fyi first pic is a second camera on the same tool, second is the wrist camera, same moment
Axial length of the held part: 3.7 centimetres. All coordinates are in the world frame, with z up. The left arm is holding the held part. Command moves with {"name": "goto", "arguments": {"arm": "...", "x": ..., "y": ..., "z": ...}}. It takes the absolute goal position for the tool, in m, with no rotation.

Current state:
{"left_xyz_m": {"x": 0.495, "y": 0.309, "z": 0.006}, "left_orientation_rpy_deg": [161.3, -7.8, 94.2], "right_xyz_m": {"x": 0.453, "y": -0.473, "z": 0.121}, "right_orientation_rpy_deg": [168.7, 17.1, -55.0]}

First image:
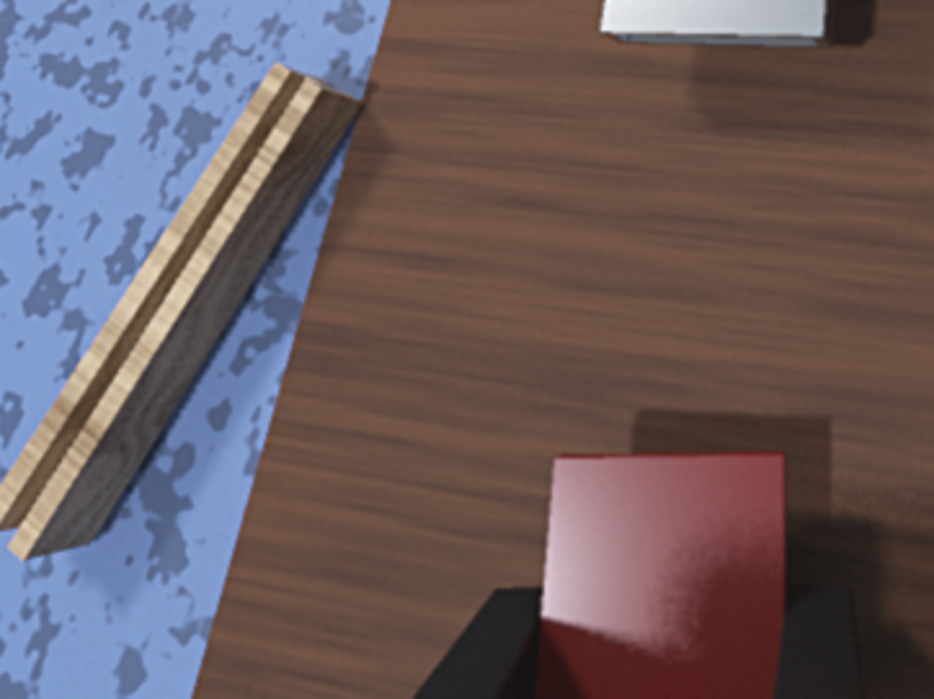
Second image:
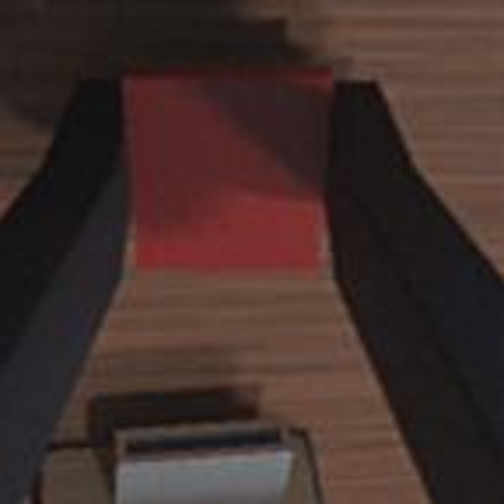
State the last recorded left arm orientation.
[161.3, -7.8, 94.2]
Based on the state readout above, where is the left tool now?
{"x": 0.495, "y": 0.309, "z": 0.006}
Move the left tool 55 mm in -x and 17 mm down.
{"name": "goto", "arguments": {"arm": "left", "x": 0.440, "y": 0.309, "z": -0.011}}
